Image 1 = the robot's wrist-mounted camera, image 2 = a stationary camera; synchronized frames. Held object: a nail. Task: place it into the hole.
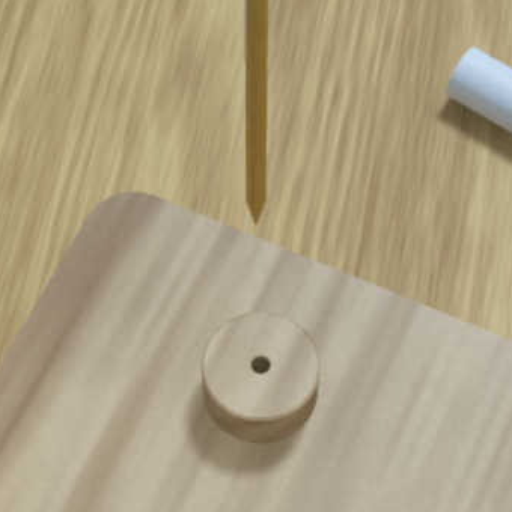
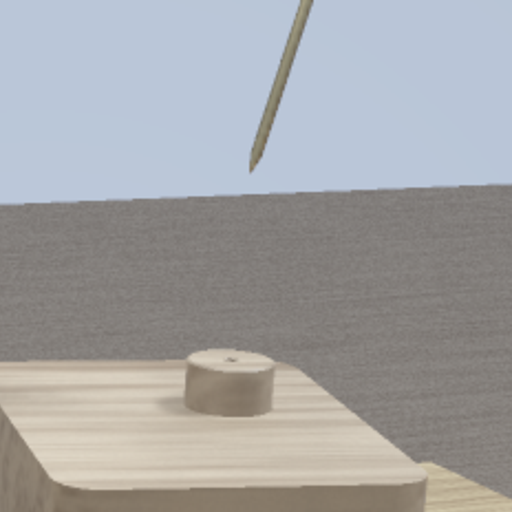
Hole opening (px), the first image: (260, 364)
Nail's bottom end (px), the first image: (255, 223)
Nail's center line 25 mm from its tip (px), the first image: (256, 34)
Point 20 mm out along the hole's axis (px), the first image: (261, 301)
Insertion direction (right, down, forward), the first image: [0.00, 0.37, 0.93]
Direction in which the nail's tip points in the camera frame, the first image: [0.00, 0.66, 0.75]
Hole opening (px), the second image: (230, 359)
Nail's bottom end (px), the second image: (250, 173)
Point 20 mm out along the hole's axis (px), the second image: (237, 256)
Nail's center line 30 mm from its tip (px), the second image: (301, 18)
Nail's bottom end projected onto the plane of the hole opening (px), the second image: (237, 357)
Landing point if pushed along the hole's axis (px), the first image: (256, 350)
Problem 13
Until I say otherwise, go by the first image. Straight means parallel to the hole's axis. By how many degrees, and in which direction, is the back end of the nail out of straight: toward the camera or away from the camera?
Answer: 19°, away from the camera
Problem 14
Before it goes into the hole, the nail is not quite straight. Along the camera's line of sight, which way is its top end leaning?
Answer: Away from the camera
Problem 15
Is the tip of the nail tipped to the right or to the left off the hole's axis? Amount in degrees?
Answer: 0°
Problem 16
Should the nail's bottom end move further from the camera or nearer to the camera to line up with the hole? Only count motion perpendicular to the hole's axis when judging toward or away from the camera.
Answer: Nearer
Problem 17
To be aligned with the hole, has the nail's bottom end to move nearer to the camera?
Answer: Yes
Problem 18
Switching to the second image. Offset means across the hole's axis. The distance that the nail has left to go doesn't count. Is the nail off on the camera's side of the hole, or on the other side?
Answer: the other side
